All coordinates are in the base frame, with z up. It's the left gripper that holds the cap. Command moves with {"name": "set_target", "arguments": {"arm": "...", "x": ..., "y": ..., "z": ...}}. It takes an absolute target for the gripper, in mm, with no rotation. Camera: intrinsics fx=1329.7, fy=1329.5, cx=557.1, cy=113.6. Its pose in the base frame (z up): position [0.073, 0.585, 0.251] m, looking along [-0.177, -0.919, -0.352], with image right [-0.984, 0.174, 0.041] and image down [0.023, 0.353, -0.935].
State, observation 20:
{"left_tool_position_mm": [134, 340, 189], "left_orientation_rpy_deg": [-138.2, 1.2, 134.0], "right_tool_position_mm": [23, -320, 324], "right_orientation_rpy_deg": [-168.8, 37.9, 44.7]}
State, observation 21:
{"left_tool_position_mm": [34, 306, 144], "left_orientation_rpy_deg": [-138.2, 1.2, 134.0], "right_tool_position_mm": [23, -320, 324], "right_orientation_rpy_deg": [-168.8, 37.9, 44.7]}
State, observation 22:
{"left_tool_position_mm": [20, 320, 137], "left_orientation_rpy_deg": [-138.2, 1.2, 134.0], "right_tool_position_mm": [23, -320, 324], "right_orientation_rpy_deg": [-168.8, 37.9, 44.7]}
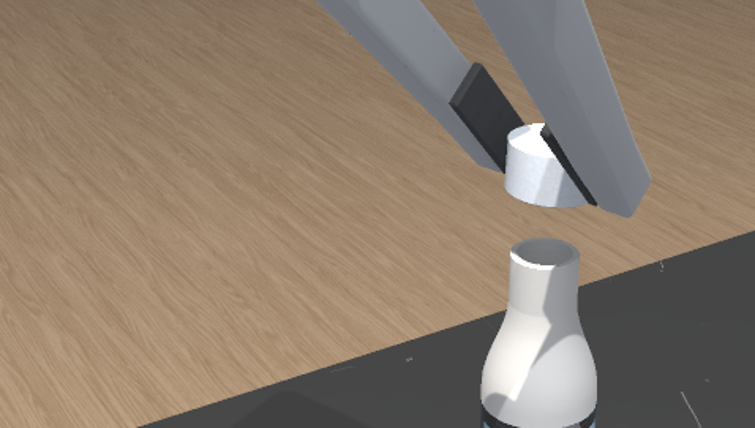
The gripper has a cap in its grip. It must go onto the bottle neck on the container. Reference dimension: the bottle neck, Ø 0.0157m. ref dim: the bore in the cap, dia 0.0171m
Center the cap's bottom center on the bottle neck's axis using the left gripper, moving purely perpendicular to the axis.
{"name": "set_target", "arguments": {"arm": "left", "x": 21, "y": 318, "z": 137}}
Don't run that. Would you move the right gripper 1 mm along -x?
{"name": "set_target", "arguments": {"arm": "right", "x": 22, "y": -320, "z": 324}}
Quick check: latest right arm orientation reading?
[-168.8, 37.9, 44.7]
